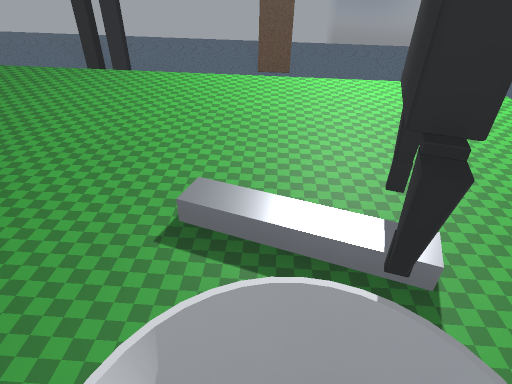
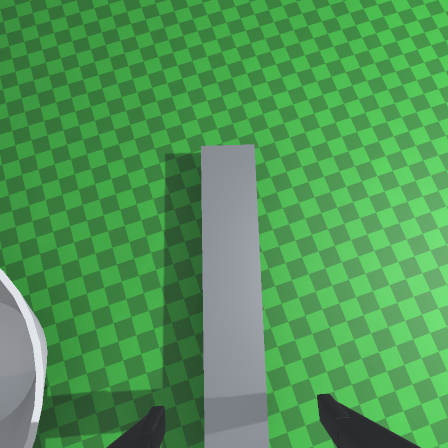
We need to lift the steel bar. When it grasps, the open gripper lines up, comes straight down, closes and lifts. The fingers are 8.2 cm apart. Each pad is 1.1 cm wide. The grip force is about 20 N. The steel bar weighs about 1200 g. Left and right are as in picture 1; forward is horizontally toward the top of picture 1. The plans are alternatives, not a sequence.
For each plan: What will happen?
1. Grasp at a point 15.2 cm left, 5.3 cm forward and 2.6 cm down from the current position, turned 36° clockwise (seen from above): It slips out as the fingers close.
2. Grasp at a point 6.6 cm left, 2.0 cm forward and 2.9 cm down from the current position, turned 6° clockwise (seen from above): It's held firmly, and lifts cleanly.
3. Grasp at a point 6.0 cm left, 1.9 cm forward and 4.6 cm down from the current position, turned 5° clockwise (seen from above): A finger hits the table on the way in.
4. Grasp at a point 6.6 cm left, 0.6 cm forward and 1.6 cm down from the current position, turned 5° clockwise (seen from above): It's held firmly, and lifts cleanly.
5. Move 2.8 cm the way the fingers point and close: It swings in the fingers, since they grip too far from its center of mass.
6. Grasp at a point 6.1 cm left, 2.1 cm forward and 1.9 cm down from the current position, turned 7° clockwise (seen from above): It's held firmly, and lifts cleanly.
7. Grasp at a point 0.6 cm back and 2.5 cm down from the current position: It swings in the fingers, since they grip too far from its center of mass.
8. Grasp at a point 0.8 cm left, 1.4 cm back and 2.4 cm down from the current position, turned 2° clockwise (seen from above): It swings in the fingers, since they grip too far from its center of mass.
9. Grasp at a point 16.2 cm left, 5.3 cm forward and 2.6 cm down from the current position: The fingers miss it, and close on air.
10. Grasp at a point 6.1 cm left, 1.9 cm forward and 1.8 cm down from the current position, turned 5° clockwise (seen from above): It's held firmly, and lifts cleanly.
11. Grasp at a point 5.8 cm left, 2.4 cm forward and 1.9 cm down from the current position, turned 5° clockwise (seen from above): It's held firmly, and lifts cleanly.
